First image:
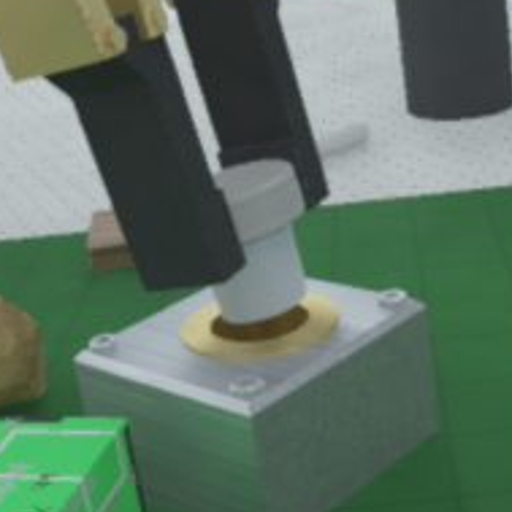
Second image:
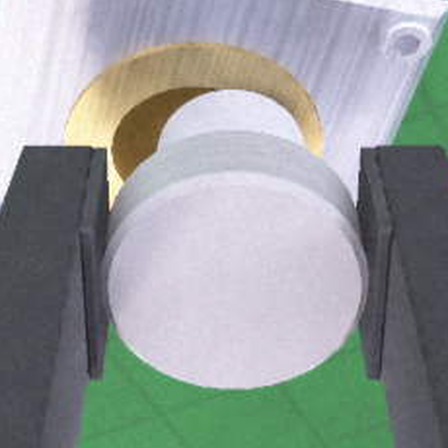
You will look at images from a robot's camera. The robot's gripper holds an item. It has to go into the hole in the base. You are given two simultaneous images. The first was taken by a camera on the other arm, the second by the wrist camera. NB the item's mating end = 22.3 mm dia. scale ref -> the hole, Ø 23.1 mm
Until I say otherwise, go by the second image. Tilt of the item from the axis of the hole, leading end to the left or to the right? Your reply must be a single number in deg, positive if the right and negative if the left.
2
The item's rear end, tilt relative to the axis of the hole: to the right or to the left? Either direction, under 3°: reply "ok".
ok
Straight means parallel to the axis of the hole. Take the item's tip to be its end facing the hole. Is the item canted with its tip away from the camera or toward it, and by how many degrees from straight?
Tip away from the camera, 10°
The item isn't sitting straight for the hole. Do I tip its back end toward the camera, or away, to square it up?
Away
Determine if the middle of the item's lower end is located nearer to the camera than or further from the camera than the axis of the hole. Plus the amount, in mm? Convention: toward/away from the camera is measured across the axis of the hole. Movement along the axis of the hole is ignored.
nearer, 0.7 mm
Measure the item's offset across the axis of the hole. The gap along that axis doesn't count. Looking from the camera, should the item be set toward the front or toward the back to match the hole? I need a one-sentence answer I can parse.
It should be set toward the back.
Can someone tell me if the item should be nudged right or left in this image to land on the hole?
It should be nudged left.
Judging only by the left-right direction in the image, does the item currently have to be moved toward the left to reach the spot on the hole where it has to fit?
Yes
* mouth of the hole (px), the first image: (259, 320)
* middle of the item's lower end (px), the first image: (265, 303)
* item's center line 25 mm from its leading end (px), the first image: (231, 203)
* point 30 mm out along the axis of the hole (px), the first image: (240, 196)
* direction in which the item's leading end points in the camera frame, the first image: [0.28, 0.92, 0.28]
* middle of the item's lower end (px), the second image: (231, 154)
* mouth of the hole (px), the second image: (193, 150)
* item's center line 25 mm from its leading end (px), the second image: (233, 265)
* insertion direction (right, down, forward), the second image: [-0.04, -0.59, 0.81]
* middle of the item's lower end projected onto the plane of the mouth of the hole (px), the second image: (230, 144)
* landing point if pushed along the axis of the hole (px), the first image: (266, 311)
